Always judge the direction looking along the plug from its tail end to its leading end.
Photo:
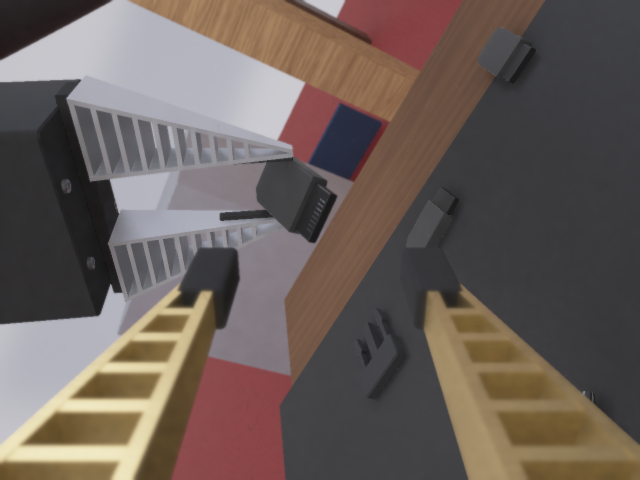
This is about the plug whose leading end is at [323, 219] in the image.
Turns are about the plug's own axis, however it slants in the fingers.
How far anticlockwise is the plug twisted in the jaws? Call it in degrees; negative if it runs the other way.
29
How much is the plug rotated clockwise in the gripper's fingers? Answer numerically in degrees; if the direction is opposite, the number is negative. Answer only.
-29
